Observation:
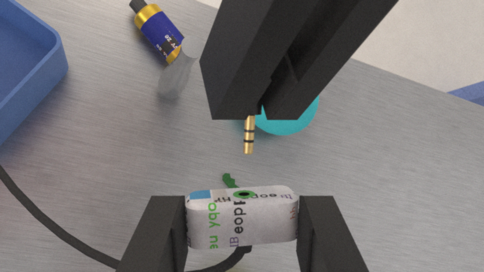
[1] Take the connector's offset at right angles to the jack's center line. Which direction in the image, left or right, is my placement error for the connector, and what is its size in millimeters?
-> Right, 2 mm

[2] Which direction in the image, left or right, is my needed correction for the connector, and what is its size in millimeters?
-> Left, 2 mm

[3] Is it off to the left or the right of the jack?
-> right

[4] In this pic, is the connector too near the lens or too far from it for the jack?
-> Too near

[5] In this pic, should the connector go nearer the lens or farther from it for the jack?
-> Farther

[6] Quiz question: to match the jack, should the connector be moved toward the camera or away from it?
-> Away from it

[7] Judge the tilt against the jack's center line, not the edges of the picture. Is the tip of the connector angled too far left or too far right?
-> Too far left

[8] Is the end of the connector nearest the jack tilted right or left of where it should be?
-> left

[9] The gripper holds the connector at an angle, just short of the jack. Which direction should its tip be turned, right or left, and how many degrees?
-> Right, 5 degrees
